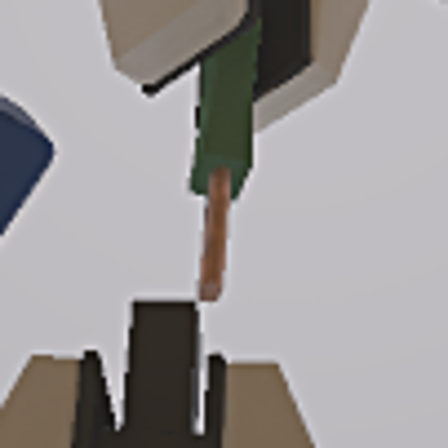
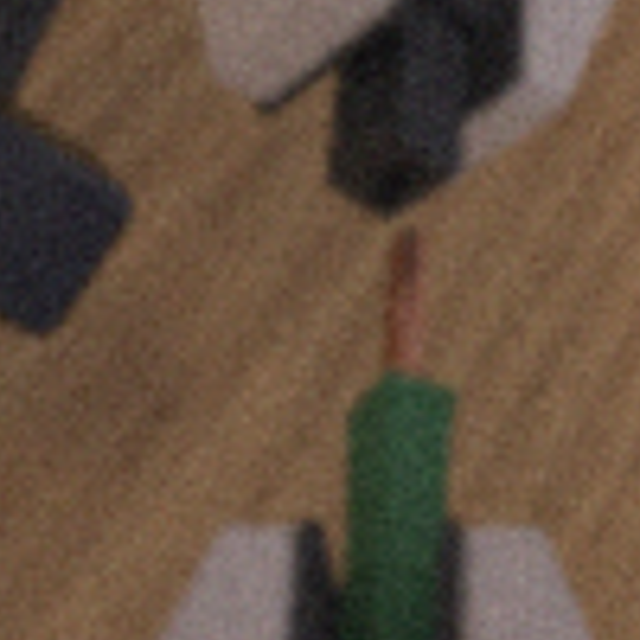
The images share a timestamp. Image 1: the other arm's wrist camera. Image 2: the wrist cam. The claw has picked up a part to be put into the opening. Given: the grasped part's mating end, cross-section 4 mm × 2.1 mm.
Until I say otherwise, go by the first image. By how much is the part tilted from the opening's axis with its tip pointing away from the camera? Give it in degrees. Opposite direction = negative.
1.2
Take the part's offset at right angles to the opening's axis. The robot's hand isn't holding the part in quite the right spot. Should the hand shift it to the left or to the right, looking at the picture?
It should shift it to the left.
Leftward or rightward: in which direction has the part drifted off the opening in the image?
Rightward
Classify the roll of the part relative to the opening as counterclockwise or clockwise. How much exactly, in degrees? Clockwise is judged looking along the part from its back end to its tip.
Can't tell exactly from this view: somewhere between 4.0° clockwise and 31.0° counterclockwise. A closer look or another angle would help.
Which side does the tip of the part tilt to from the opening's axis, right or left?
Left
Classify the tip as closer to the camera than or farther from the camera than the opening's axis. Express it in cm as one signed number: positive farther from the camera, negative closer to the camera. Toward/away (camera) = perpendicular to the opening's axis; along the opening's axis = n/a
-0.32
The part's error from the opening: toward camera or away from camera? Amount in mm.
Toward camera, 3.2 mm.
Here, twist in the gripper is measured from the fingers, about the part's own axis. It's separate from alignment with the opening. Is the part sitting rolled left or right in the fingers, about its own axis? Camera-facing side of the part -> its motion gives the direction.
Left
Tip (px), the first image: (210, 292)
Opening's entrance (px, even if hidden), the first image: (168, 319)
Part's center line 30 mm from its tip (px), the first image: (229, 64)
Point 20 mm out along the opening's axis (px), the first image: (179, 161)
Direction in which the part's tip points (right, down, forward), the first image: [-0.03, 0.65, -0.76]
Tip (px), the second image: (407, 241)
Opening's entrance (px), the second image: (392, 183)
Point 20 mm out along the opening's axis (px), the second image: (376, 416)
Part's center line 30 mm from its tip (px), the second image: (391, 614)
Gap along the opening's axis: 0.13 cm
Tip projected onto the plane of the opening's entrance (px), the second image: (408, 228)
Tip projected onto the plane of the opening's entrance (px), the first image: (209, 303)
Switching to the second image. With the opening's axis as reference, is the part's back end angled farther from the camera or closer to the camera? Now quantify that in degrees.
Farther, 1.9°
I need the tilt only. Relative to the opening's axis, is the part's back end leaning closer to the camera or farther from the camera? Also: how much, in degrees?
Farther, 1.9°
